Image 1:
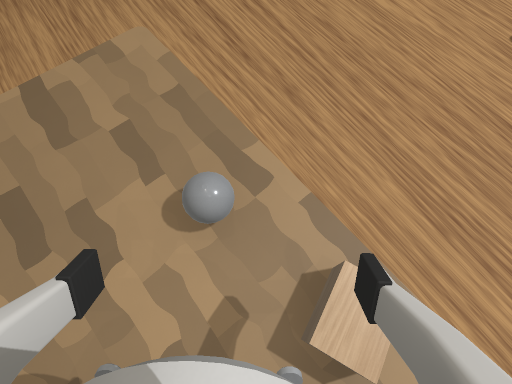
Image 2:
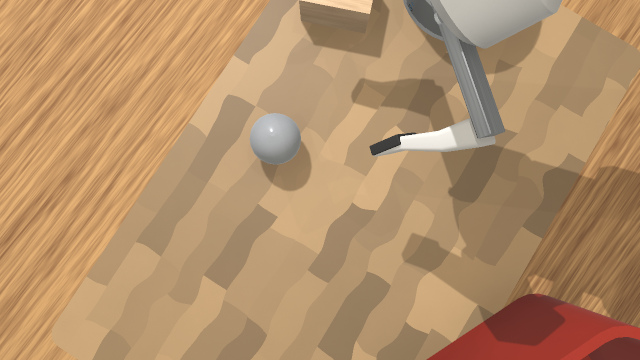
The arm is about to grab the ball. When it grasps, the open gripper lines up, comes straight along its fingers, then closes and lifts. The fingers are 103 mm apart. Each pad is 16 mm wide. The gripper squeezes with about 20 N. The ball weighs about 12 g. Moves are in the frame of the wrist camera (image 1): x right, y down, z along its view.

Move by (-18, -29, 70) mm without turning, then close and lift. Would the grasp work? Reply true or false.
true

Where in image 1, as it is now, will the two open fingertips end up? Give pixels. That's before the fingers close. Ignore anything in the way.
(132, 194) and (290, 196)

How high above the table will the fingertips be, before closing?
20 mm

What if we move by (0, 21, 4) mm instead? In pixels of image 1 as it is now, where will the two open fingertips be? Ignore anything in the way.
(106, 314) and (353, 318)

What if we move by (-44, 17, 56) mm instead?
(78, 271) and (249, 274)
